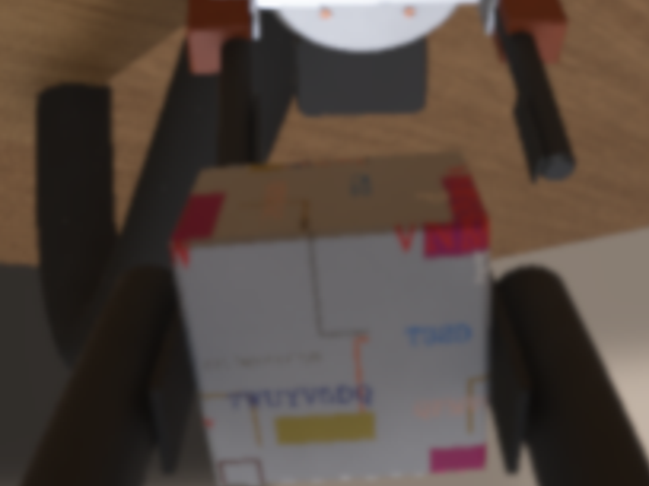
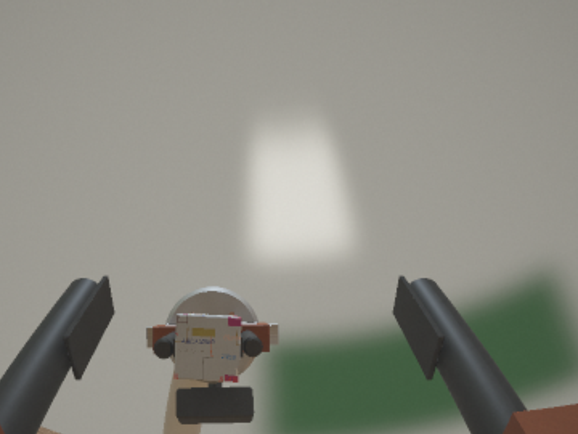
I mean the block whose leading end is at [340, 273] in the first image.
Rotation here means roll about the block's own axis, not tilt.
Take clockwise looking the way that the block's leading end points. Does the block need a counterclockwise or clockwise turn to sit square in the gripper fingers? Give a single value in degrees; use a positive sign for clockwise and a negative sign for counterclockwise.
4

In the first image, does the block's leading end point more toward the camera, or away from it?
away
